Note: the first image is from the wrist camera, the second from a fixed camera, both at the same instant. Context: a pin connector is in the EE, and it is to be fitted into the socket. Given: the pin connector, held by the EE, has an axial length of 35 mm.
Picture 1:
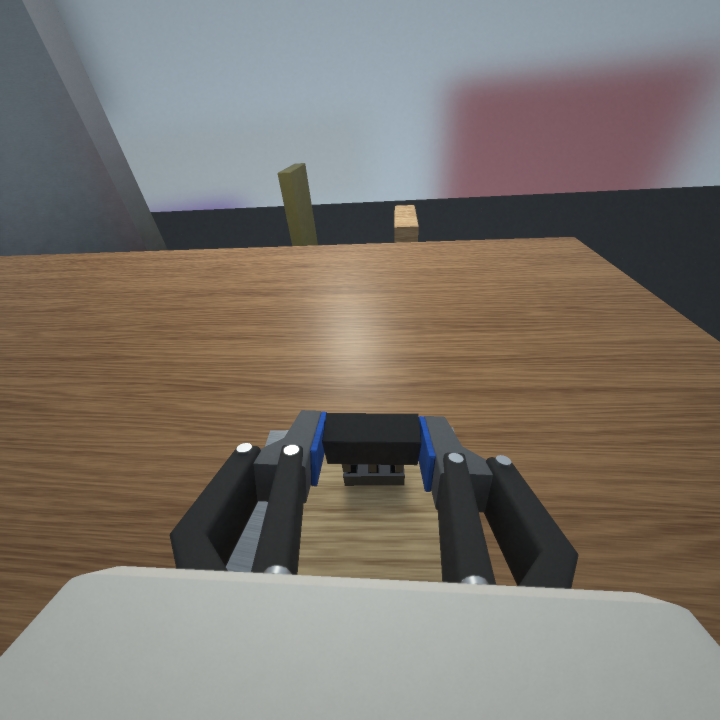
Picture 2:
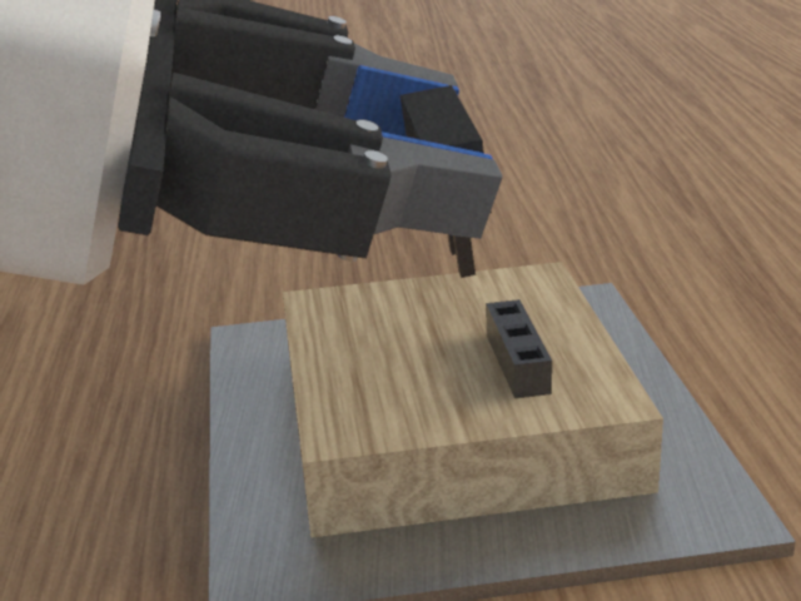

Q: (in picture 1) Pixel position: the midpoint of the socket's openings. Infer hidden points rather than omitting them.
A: [373, 468]
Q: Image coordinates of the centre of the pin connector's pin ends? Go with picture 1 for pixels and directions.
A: [372, 468]
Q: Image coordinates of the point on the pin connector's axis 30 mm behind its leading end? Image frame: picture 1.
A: [371, 434]
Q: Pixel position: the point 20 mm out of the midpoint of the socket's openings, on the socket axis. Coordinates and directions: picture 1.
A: [372, 446]
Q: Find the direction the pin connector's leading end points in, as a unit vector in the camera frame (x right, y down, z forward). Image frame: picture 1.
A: [0.03, 0.72, 0.70]
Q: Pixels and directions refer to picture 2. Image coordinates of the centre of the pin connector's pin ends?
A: [457, 250]
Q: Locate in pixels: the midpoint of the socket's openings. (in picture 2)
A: [517, 330]
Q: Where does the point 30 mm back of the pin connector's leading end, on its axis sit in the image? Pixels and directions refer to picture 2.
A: [441, 136]
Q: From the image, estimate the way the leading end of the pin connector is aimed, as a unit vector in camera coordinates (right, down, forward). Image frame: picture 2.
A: [0.15, 0.86, 0.50]
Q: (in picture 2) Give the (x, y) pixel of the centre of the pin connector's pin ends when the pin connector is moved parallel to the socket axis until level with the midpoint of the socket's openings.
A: [460, 338]
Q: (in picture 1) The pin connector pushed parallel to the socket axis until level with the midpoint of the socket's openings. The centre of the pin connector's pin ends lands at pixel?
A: [375, 494]
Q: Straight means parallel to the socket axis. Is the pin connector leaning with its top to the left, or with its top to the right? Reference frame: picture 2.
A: Top to the left
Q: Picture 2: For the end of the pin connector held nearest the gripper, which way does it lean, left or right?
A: left
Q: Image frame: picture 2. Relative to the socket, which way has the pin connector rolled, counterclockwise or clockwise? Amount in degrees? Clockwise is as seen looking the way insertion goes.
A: Clockwise, 1 degree
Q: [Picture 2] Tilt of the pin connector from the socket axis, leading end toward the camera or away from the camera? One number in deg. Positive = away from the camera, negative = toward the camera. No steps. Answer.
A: 3
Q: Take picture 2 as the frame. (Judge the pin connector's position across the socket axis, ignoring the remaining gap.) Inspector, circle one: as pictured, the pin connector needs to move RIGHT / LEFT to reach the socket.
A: Right
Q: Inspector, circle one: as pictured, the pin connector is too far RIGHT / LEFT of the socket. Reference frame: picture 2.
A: Left
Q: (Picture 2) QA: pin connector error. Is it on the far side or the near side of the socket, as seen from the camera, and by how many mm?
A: Near side, 4 mm
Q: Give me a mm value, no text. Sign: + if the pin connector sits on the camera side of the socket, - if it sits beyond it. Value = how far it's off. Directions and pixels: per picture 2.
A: 4
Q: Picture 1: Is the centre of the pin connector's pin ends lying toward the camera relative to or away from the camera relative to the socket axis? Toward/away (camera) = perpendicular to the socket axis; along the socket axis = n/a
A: Toward
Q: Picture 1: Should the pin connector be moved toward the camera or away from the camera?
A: away from the camera
